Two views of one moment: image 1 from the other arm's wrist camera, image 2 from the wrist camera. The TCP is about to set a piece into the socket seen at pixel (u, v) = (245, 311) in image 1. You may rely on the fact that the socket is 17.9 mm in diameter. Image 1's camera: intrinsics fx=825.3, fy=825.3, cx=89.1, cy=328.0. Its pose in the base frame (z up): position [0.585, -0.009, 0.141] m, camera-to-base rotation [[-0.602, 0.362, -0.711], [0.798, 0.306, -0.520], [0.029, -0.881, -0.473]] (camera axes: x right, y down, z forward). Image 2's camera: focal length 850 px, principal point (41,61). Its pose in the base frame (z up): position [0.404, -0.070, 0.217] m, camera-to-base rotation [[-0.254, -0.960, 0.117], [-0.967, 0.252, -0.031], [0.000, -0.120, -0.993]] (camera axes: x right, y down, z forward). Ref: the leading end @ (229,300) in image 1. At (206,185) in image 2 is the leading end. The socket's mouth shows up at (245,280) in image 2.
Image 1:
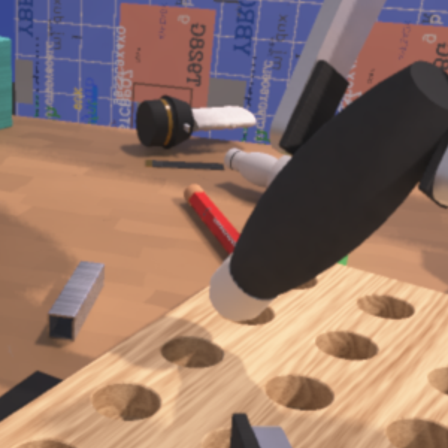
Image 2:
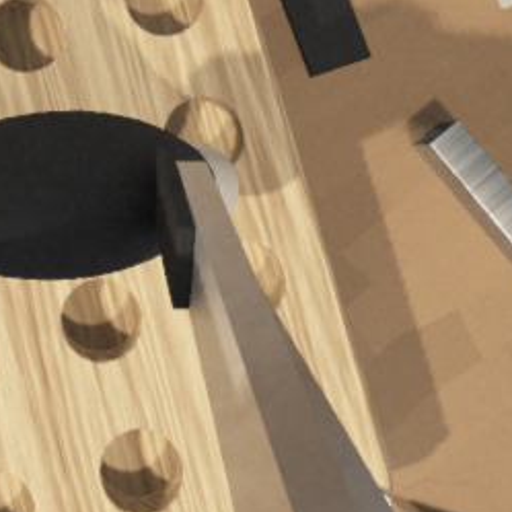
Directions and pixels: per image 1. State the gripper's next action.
Swing the piece's rear end 26.3° left and 23.8° farther from the camera, pivoting on its leading end. Shift the piece 0.0051 m right and 0.0234 m farther from the camera. Then slide it straight in.

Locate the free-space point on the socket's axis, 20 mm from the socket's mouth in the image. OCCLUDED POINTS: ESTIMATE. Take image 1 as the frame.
(253,252)

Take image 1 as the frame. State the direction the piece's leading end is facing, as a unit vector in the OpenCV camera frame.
[-0.38, 0.50, 0.78]

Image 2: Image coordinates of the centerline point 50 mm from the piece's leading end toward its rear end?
(78,193)

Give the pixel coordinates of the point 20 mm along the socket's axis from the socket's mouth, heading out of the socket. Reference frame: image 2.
(269,294)

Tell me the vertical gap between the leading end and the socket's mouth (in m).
0.0142 m

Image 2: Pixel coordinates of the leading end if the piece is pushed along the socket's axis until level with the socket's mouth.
(194,184)

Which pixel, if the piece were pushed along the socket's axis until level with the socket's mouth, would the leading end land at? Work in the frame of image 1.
(224,344)
